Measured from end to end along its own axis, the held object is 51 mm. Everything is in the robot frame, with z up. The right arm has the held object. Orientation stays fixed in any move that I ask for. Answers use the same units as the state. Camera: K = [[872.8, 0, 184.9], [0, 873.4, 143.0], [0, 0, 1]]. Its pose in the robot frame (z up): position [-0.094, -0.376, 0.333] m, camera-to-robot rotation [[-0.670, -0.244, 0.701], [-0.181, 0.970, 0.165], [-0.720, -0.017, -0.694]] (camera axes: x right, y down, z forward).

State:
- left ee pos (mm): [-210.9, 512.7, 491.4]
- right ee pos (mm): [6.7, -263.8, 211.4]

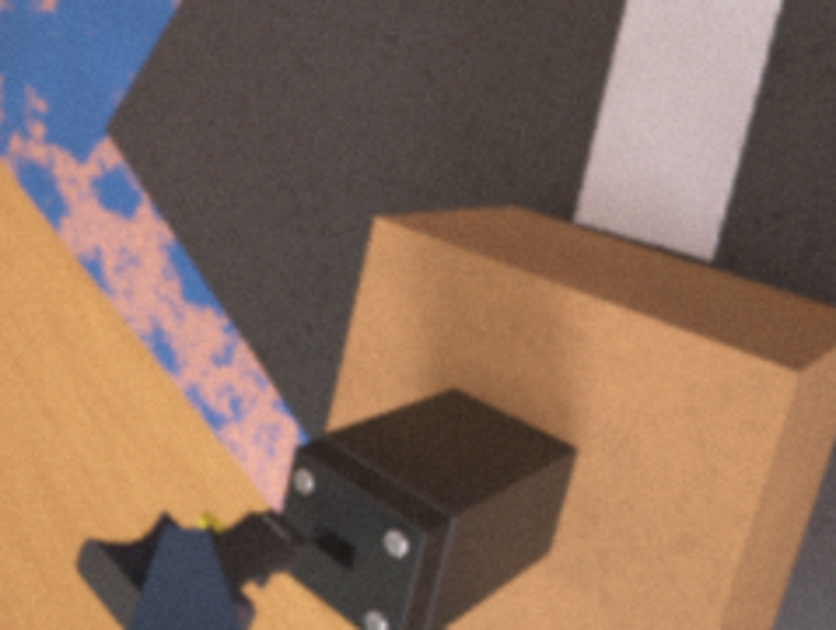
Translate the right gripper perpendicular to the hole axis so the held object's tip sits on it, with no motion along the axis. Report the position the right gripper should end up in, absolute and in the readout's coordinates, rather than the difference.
[-1.8, -264.1, 211.4]
